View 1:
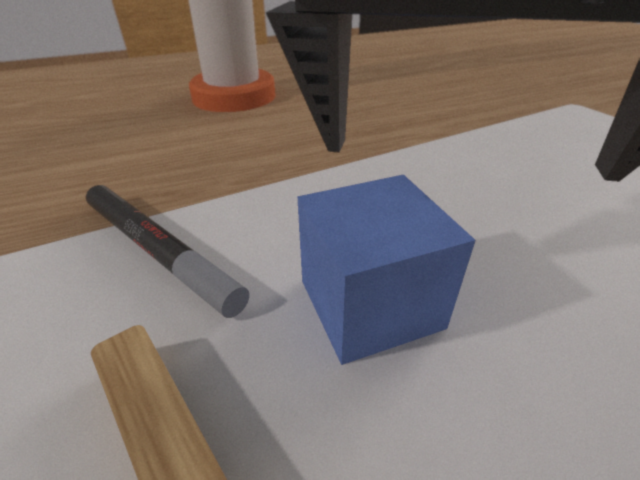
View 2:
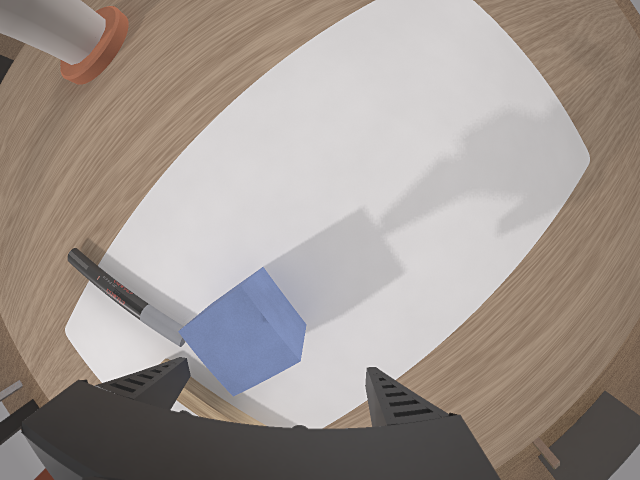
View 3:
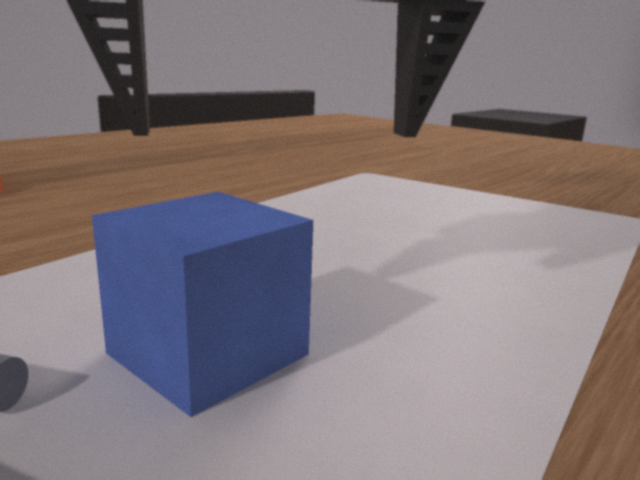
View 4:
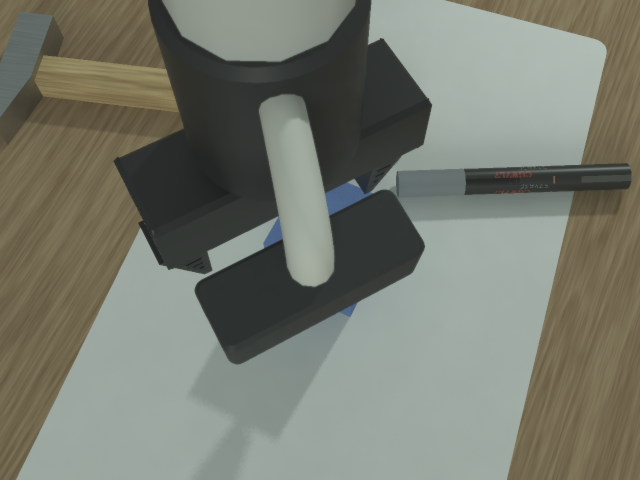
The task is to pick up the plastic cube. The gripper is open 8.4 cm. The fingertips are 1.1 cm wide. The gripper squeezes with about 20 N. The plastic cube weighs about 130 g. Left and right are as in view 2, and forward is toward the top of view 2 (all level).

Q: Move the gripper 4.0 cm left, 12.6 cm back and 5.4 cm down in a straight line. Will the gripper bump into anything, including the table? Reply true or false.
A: false
